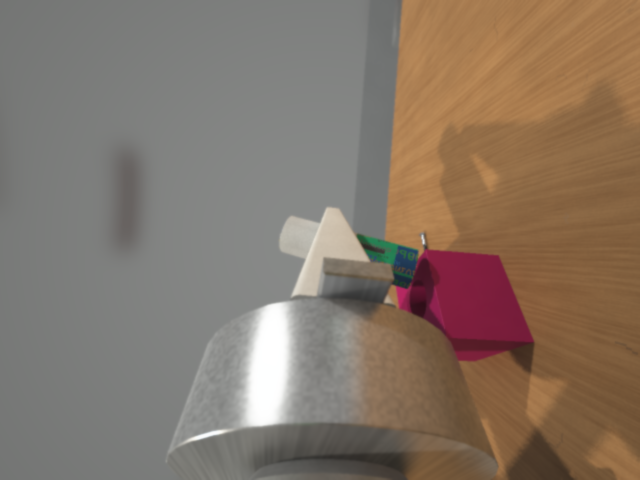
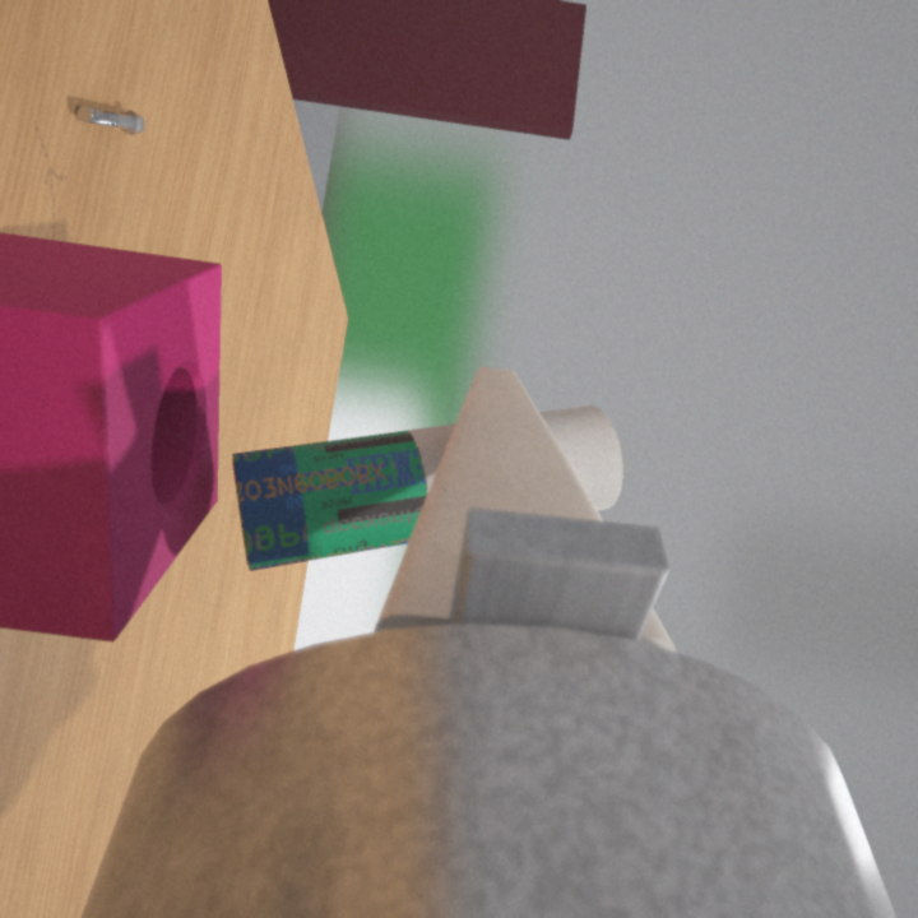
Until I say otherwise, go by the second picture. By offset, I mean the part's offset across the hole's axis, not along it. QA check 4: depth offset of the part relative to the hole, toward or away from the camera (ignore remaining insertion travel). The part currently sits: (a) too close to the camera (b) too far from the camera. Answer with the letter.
b
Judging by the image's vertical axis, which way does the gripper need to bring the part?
Up
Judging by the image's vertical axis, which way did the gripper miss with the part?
Down
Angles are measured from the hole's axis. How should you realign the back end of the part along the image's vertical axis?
Tilt it down
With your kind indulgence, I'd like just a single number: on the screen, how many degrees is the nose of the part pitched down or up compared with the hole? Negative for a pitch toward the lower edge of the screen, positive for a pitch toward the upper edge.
-16°
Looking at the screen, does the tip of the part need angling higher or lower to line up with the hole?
Higher
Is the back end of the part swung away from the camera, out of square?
Yes
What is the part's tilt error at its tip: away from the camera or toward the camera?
The tip is off by 14° toward the camera.
